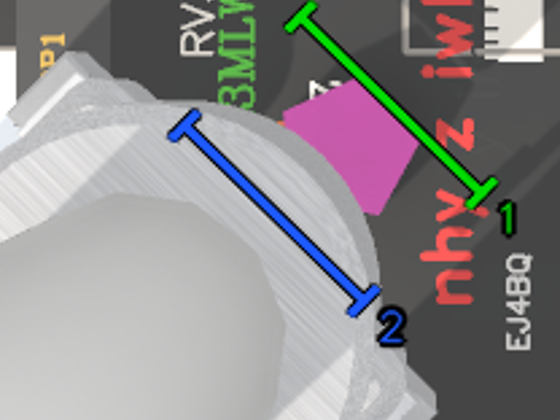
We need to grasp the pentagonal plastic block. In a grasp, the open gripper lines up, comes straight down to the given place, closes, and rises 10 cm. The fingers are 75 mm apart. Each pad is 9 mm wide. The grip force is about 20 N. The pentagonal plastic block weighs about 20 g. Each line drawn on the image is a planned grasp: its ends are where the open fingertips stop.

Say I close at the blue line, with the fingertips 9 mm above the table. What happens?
The fingers miss it, and close on air.
